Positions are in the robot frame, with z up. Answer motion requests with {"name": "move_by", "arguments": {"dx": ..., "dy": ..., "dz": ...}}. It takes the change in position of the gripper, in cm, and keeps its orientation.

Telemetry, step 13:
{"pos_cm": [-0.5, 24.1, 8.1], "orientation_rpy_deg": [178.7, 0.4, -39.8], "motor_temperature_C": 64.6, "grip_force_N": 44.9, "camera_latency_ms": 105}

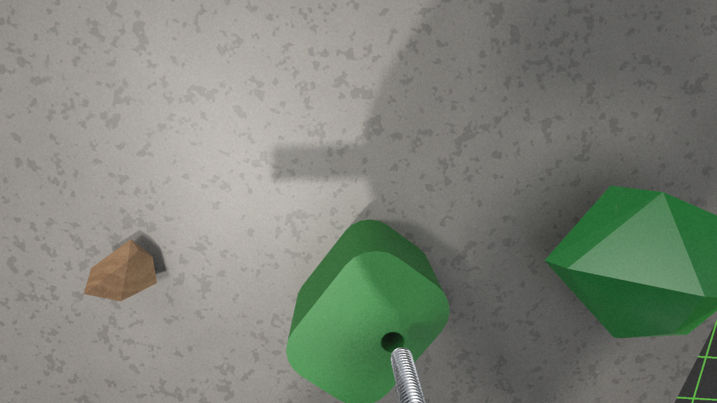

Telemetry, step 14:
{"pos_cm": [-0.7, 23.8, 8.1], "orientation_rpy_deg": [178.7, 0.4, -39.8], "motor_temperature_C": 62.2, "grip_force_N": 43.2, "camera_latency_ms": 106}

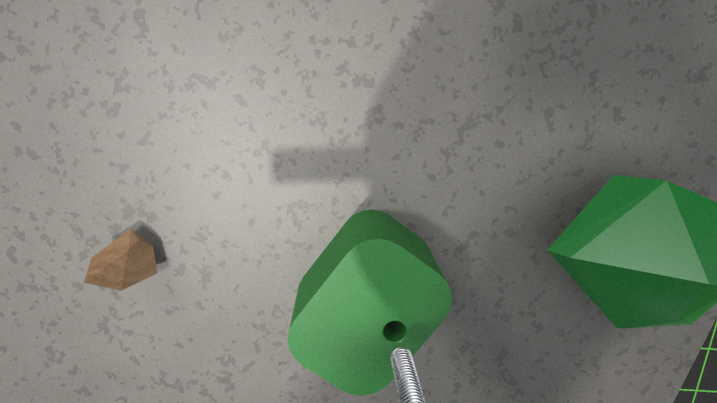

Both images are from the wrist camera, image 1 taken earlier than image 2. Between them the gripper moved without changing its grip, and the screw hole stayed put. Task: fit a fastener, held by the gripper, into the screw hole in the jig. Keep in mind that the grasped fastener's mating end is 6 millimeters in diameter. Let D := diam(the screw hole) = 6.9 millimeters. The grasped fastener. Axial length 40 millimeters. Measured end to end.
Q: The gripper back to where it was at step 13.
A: {"name": "move_by", "arguments": {"dx": 0.2, "dy": 0.3, "dz": 0.0}}
